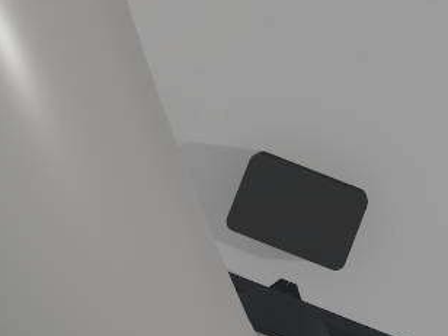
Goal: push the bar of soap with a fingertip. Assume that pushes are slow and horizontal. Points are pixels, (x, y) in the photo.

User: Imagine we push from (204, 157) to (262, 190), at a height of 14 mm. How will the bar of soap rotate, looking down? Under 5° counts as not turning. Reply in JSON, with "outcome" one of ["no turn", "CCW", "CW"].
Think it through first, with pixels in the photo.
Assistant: In the photo, it goes mostly right.
The center of mass is at (298, 209).
The push's line passes through the center of mass.
Pushing right, through the center of mass, slides it with almost no turn.
Answer: {"outcome": "no turn"}
